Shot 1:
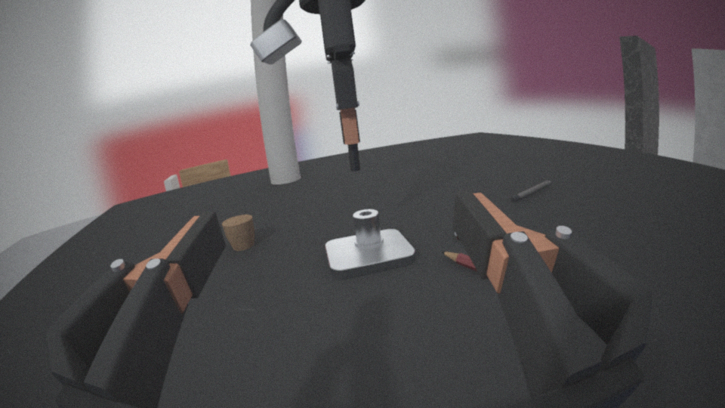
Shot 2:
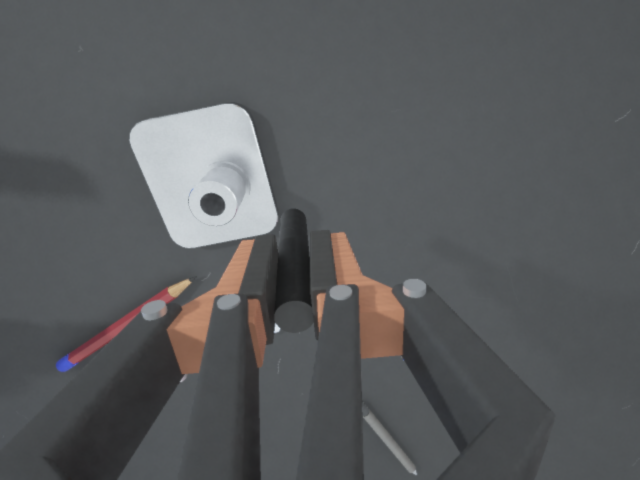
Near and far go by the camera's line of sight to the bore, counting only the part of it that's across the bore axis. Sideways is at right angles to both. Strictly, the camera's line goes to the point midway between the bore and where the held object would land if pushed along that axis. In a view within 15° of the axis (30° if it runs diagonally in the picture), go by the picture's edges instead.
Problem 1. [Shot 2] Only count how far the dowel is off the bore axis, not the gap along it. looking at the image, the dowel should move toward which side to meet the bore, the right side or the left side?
the left side
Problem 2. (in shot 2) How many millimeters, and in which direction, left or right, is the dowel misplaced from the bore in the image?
31.9 mm, right
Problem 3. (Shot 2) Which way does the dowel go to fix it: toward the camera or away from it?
Away from the camera, 20.2 mm.
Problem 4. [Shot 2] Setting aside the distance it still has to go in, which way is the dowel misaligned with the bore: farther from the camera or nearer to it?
Nearer
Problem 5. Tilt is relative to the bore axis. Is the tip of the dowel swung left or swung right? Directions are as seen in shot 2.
It's swung left.
